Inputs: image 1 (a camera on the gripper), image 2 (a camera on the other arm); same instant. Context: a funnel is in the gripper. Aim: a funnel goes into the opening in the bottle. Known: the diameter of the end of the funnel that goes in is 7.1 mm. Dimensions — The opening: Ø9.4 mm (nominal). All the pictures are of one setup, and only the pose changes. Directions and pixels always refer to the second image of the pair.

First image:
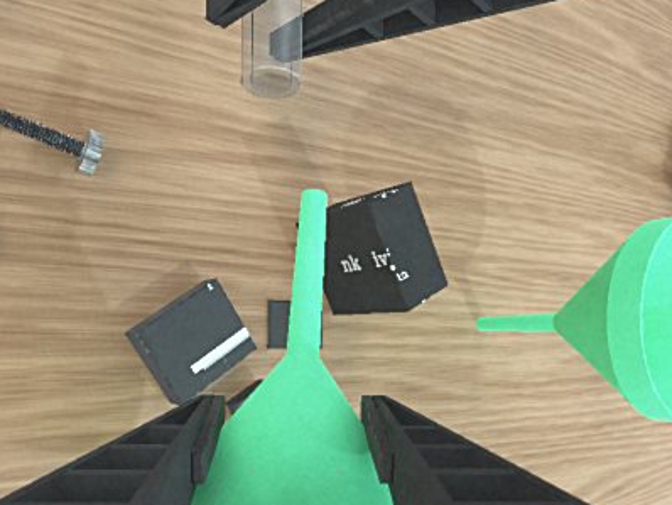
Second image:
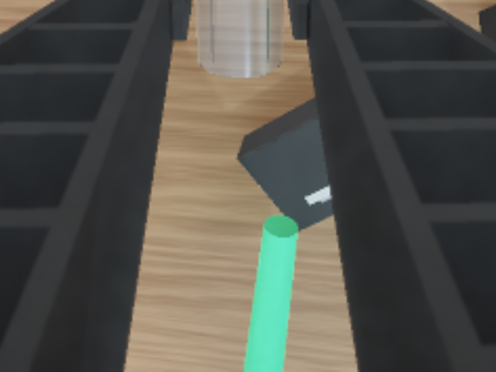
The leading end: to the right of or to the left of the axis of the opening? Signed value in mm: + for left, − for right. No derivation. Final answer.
-7
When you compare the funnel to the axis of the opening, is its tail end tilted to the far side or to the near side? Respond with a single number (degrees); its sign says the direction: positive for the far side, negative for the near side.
0
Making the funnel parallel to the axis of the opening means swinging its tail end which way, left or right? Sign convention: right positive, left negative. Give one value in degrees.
6
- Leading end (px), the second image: (281, 226)
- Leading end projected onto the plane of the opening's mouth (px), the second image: (282, 80)

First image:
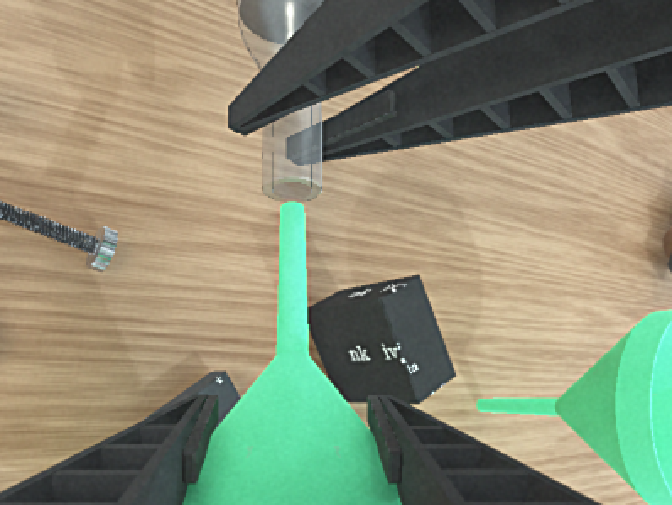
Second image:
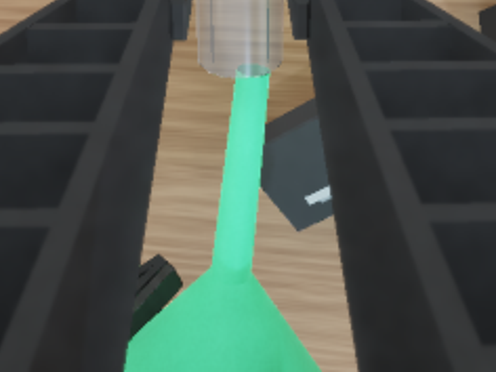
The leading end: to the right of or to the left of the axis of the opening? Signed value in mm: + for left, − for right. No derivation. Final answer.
-2
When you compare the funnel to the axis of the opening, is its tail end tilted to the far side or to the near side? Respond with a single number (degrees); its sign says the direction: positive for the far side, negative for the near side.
-6
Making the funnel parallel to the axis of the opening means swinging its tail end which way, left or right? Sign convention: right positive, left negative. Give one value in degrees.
6
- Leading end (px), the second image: (253, 70)
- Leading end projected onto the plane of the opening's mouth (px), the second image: (253, 53)
